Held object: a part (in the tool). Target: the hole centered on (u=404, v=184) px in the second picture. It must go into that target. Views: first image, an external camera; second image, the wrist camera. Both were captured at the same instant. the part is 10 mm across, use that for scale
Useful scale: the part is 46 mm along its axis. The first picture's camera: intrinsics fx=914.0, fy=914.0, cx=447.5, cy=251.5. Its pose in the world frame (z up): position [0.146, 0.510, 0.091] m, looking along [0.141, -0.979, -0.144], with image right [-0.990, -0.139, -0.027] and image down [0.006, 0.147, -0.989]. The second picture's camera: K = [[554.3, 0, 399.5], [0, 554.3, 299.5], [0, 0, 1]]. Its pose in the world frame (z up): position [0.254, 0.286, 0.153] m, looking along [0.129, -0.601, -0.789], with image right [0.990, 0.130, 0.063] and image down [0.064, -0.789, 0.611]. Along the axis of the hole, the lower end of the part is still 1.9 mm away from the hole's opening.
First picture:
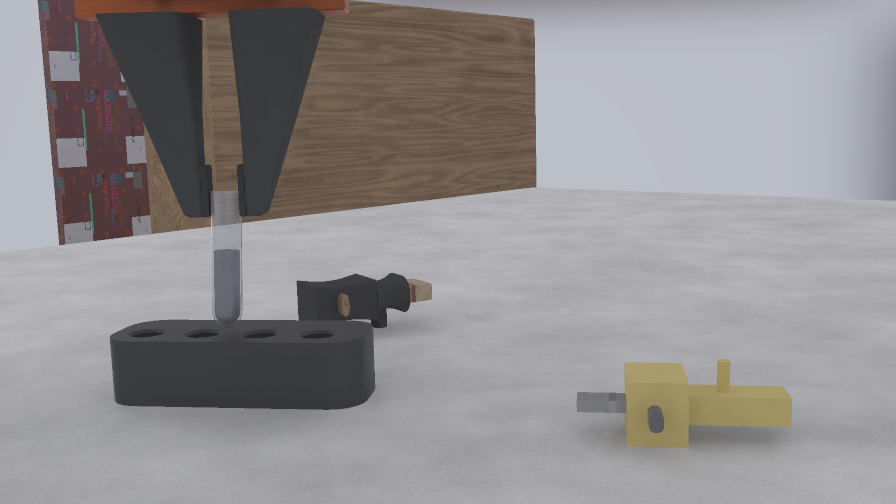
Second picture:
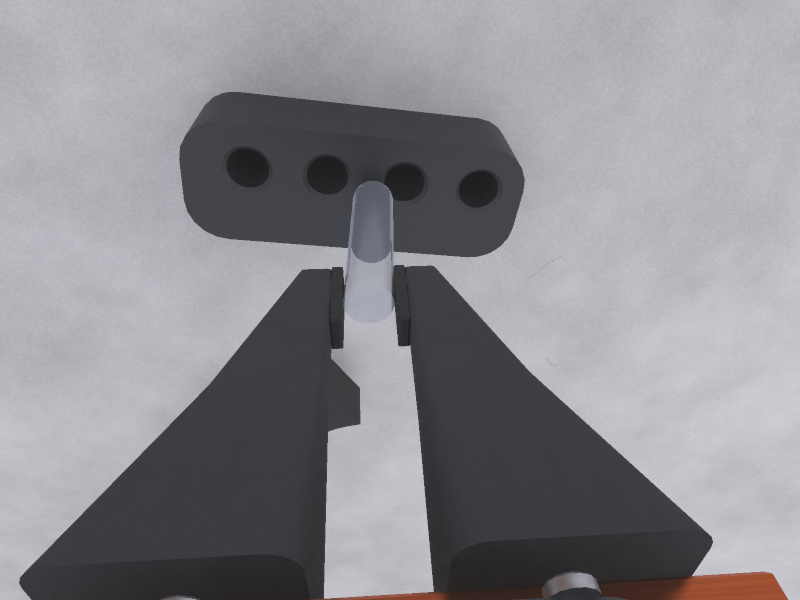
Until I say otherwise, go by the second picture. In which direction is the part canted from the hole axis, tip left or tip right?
Right
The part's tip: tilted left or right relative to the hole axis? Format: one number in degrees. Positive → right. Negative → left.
3
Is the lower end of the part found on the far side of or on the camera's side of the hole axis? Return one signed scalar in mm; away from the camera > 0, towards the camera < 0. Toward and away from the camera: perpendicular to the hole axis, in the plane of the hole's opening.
0.1
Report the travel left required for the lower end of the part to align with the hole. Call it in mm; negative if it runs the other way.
-8.2
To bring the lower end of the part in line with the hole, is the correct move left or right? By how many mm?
Right, 8.2 mm
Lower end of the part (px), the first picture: (227, 326)
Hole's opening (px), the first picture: (203, 333)
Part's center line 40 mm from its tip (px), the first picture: (226, 208)
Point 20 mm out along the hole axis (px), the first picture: (199, 274)
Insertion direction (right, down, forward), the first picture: [0.03, 0.99, 0.14]
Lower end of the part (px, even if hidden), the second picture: (373, 191)
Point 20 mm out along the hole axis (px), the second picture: (410, 223)
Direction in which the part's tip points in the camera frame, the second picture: [-0.02, -0.62, 0.78]
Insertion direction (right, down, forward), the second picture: [-0.06, -0.61, 0.79]
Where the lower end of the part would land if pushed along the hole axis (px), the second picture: (373, 188)
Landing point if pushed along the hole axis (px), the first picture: (228, 332)
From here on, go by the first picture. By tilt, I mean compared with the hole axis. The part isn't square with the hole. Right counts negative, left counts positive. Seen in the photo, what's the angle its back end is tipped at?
-3°
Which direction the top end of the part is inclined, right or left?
It is inclined to the right.
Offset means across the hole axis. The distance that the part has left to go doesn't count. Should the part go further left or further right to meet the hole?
left
